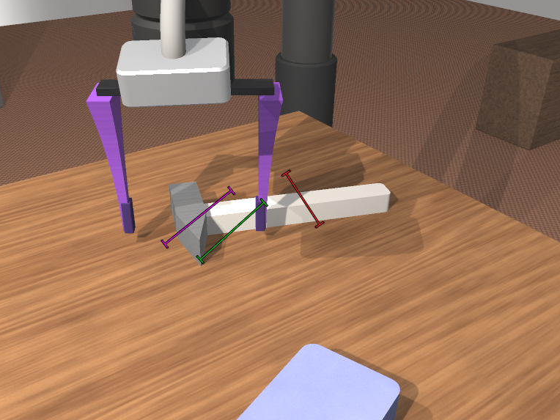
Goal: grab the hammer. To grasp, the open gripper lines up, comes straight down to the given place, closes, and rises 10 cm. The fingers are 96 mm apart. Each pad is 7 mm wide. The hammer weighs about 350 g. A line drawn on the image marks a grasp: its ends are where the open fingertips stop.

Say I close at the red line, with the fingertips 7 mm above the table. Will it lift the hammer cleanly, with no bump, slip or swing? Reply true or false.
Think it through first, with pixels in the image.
Open fingertips: (285, 173) and (319, 224)
Way in: clear.
The fingers overlap it by 11 mm from their tips.
Width at the pads: 22 mm
Once gripped, the pads press on it about 10° from head-on.
Weight: about 350 g
Center of mass: (201, 215), 93 mm horizontally from the middle of where it's gripped
That's more twist than the pads can resist.
Answer: false
